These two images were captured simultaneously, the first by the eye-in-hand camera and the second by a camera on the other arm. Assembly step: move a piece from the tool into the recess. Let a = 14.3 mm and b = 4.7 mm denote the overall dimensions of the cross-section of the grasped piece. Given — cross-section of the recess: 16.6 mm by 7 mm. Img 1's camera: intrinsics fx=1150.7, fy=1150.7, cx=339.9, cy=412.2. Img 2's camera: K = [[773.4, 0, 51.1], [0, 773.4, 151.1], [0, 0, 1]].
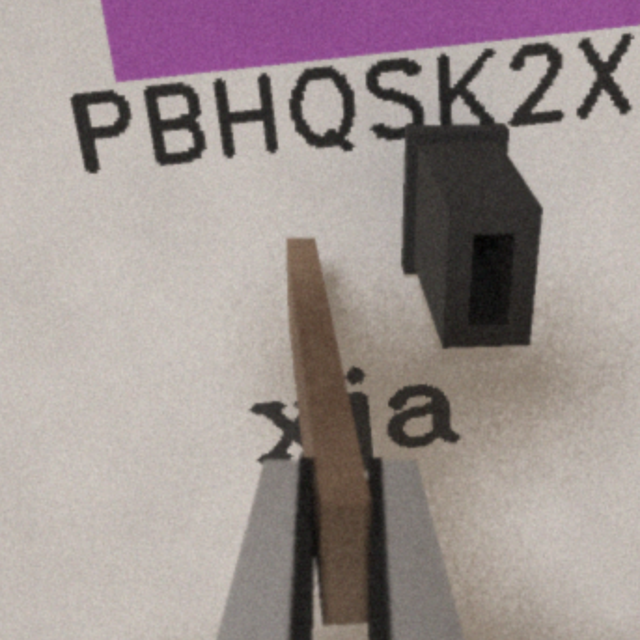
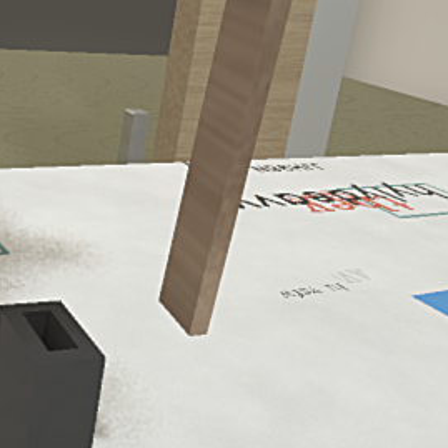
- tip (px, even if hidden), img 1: (301, 279)
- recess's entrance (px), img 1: (491, 280)
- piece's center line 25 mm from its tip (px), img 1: (309, 334)
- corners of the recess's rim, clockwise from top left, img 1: (473, 234), (515, 233), (508, 324), (467, 325)
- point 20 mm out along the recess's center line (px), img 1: (516, 333)
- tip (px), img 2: (181, 318)
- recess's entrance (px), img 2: (49, 329)
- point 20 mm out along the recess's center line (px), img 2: (60, 244)
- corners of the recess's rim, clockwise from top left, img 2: (21, 312), (50, 310), (79, 348), (48, 351)
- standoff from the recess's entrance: 0.7 mm
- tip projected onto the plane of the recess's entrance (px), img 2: (180, 321)
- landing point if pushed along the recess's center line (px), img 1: (301, 277)
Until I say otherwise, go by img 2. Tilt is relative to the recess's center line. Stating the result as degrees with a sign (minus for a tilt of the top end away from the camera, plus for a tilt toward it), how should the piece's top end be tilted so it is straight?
-4.4°
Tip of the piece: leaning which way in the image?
Left
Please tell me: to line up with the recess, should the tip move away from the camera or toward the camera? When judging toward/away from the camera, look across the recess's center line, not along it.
toward
